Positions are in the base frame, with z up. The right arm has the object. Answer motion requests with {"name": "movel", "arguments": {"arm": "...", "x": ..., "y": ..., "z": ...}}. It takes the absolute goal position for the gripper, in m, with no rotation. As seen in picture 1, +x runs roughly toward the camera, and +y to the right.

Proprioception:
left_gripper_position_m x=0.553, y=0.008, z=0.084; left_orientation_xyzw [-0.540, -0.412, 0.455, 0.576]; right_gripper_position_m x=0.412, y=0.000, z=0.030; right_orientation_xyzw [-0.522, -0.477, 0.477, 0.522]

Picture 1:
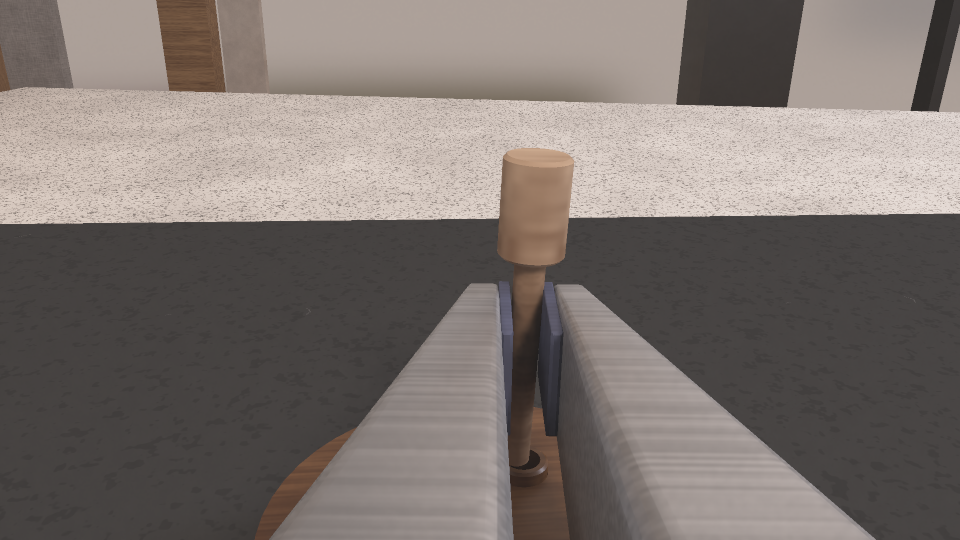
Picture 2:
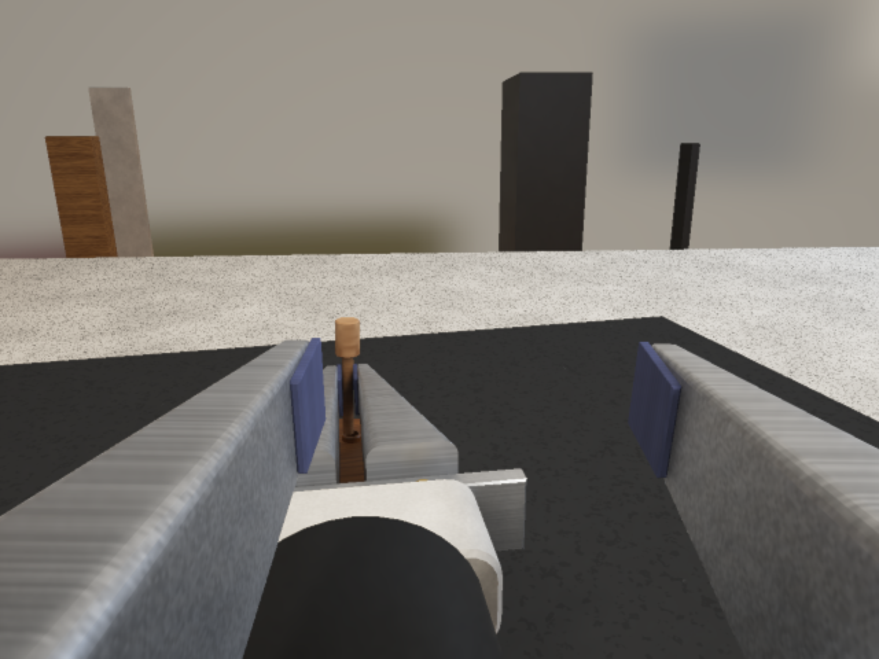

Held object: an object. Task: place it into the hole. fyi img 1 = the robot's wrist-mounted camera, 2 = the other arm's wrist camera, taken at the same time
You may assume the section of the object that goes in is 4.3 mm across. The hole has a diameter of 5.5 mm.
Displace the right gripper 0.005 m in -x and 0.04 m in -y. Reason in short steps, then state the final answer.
Now at x=0.412, y=0.000, z=0.030
Move by x=-0.005, y=-0.040, z=0.000
x: 0.412 - 0.005 = 0.407
y: 0.000 - 0.040 = -0.040
z: 0.030 + 0.000 = 0.030
Answer: {"name": "movel", "arguments": {"arm": "right", "x": 0.407, "y": -0.040, "z": 0.030}}
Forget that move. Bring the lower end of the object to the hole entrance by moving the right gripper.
{"name": "movel", "arguments": {"arm": "right", "x": 0.410, "y": 0.001, "z": 0.029}}
